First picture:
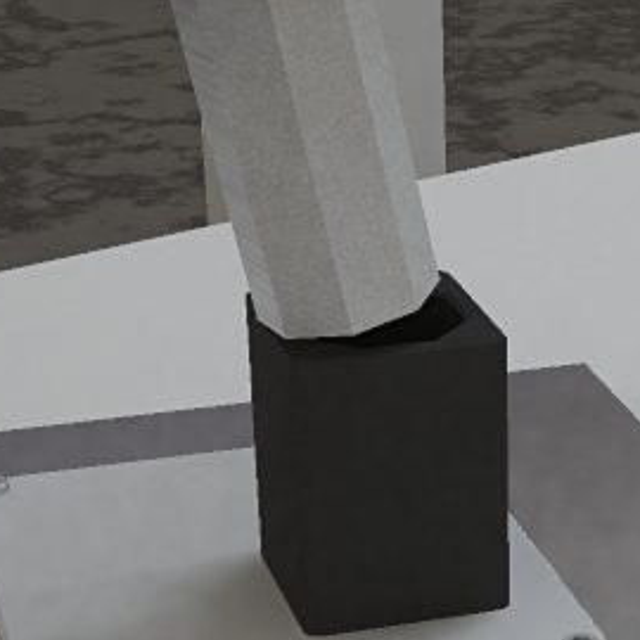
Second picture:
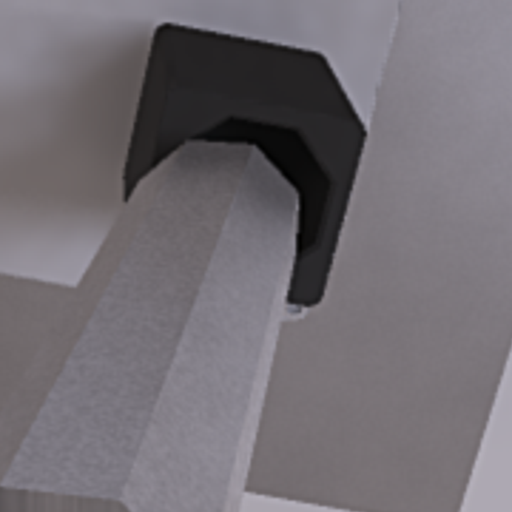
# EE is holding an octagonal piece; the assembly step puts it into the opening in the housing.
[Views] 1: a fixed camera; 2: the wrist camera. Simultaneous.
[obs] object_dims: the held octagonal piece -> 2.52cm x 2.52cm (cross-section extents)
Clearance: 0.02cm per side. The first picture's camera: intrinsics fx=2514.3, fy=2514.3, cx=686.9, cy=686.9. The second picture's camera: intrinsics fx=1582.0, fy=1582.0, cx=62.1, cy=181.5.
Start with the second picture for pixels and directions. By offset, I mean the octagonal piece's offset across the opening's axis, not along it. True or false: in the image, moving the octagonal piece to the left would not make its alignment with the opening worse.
False

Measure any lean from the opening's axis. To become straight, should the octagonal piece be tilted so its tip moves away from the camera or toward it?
It should be tilted so its tip moves toward the camera.

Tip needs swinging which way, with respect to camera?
Toward the camera.
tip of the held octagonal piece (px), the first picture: (348, 299)
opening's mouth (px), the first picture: (373, 313)
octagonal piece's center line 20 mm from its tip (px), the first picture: (316, 170)
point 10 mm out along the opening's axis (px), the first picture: (371, 249)
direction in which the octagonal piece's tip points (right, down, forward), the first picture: [0.16, 0.84, 0.52]
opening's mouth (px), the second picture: (245, 200)
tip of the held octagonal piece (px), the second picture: (216, 219)
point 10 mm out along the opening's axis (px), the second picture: (251, 221)
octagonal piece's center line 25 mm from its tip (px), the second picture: (196, 270)
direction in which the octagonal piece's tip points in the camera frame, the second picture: [0.21, -0.27, 0.94]
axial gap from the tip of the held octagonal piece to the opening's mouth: 4 mm
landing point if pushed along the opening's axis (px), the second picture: (214, 211)
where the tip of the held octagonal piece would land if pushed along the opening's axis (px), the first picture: (349, 323)

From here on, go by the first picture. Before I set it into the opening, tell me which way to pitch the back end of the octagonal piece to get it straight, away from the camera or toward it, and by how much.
Away from the camera by 2°

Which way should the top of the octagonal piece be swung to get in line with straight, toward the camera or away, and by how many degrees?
Away from the camera, 2°
